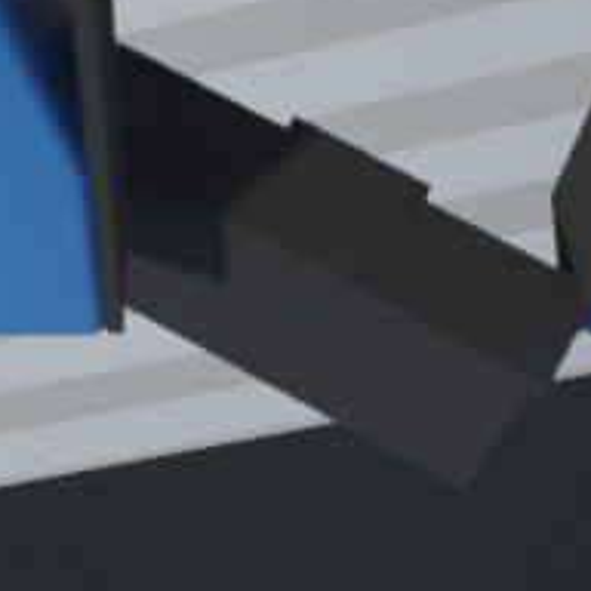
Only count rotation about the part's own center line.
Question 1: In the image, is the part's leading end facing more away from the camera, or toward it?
away
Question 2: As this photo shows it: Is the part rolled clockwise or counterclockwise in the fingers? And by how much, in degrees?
clockwise, 30°
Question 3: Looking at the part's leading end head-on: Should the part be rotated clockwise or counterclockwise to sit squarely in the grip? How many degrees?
clockwise, 30°
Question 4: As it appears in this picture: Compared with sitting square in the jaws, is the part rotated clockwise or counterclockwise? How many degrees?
clockwise, 30°
